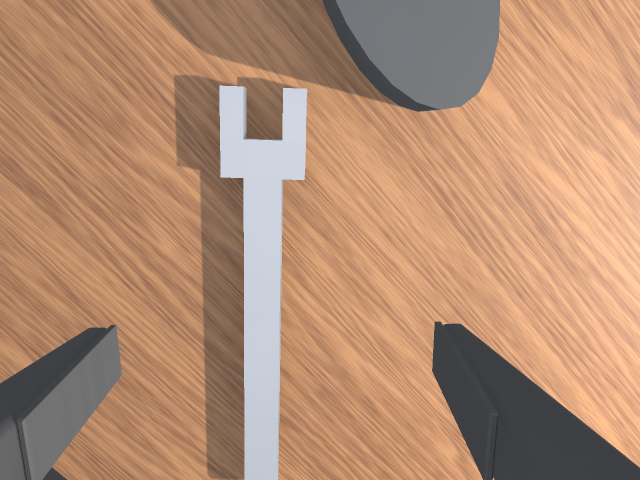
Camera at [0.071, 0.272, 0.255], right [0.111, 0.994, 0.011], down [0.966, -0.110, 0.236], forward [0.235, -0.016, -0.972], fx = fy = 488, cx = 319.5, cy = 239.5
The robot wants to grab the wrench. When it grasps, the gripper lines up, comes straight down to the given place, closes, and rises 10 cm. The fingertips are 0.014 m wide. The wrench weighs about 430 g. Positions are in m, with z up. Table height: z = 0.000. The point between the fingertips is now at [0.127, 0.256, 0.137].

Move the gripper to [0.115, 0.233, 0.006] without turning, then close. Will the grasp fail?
No.

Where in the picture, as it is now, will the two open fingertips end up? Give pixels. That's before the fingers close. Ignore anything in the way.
[170, 218] and [328, 217]

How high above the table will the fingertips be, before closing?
0.006 m
